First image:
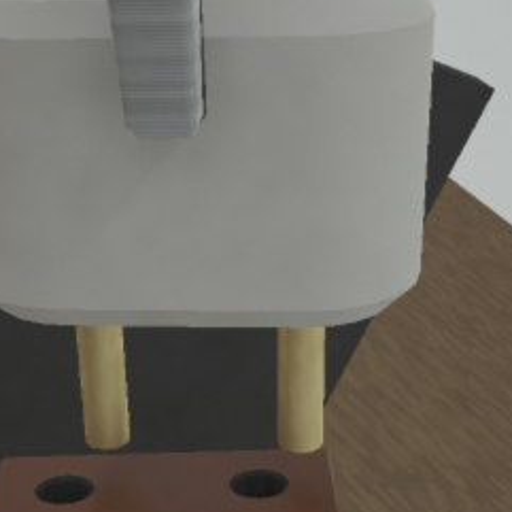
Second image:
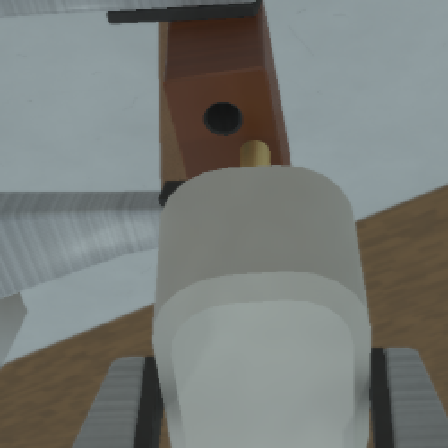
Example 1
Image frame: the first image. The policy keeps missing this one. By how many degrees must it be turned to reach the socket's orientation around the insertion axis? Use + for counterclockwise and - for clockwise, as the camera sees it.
6°
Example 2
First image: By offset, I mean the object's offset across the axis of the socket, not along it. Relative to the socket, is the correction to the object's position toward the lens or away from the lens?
Toward the lens
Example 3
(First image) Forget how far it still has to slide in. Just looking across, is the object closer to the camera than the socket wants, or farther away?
farther away
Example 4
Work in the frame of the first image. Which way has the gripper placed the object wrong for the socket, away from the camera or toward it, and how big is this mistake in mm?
Away from the camera, 3 mm.
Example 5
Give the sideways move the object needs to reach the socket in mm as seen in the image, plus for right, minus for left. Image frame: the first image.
-4 mm
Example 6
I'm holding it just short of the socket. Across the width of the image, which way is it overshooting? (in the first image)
To the right.
